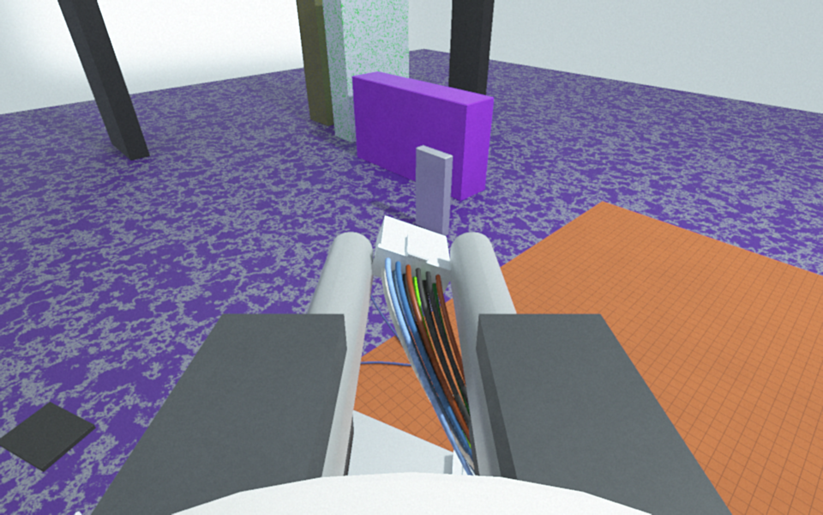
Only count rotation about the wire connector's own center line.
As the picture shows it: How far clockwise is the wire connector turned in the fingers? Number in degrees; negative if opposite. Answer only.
20

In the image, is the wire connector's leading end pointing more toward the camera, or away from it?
away
